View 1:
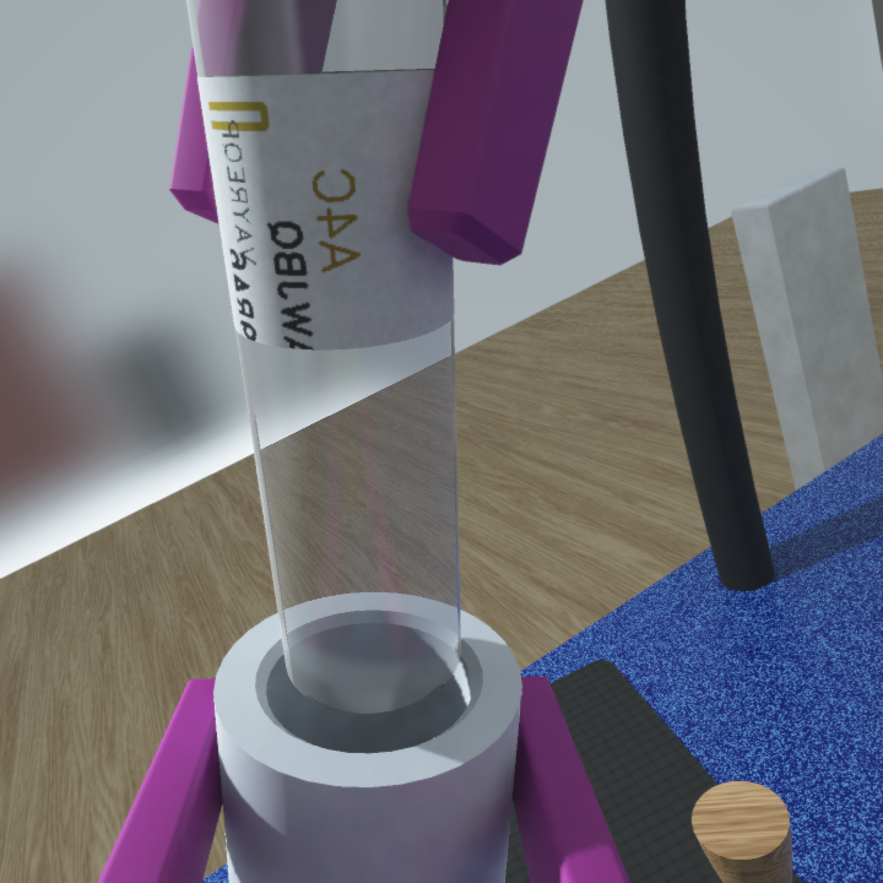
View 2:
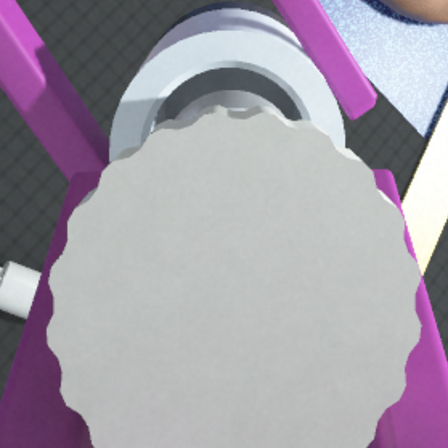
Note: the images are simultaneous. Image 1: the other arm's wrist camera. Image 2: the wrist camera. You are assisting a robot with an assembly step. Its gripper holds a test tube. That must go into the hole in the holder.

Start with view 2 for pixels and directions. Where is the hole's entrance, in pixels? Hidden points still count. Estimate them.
(228, 149)

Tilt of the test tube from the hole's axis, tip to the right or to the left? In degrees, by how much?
left, 1 deg

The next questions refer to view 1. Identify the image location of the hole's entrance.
(370, 672)

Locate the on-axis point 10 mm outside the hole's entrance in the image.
(370, 606)

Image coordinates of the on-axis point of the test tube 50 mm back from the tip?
(343, 281)

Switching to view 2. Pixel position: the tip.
(230, 160)

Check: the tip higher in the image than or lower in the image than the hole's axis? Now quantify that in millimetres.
lower, 1 mm

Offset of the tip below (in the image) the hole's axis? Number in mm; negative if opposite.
1

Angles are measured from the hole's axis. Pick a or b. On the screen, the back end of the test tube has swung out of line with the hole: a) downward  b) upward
b

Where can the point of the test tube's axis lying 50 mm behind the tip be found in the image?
(232, 209)

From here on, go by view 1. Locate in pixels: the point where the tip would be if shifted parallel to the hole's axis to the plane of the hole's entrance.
(374, 665)

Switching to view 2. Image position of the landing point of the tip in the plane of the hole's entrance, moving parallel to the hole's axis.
(230, 157)

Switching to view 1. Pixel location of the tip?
(374, 654)

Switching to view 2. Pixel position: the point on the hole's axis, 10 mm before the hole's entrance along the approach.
(227, 163)

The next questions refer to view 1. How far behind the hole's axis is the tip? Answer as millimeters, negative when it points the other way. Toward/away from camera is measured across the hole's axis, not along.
1

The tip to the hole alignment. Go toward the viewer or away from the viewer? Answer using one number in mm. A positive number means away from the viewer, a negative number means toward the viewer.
-1

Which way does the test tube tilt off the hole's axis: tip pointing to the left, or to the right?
right

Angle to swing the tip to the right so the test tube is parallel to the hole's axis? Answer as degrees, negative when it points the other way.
-4
